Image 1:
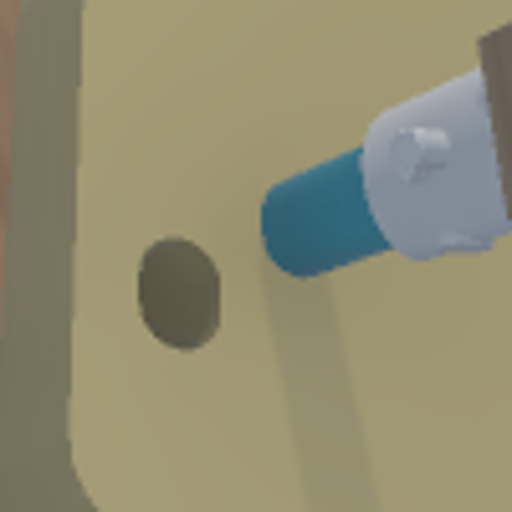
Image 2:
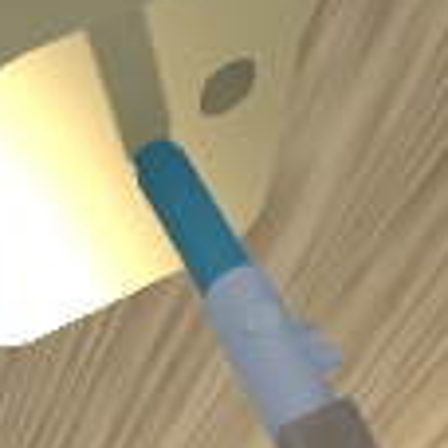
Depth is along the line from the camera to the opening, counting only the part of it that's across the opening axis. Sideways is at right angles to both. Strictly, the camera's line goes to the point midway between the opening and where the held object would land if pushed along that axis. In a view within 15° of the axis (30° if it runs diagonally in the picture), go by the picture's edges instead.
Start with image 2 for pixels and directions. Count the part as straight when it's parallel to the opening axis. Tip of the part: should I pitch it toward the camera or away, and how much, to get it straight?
Toward, 4°
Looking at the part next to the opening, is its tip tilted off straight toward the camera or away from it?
Its tip is tilted off away from the camera.
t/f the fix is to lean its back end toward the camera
false
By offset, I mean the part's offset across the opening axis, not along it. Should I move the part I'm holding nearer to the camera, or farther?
I should move it nearer.
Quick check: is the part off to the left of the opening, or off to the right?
It's off to the left.
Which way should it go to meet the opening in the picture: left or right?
Right
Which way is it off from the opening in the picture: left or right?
Left
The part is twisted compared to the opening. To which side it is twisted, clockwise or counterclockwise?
Counterclockwise
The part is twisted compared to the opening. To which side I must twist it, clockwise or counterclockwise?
Clockwise
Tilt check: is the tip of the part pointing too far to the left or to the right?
right
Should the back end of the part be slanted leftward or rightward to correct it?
It should be slanted rightward.
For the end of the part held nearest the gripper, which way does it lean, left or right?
left
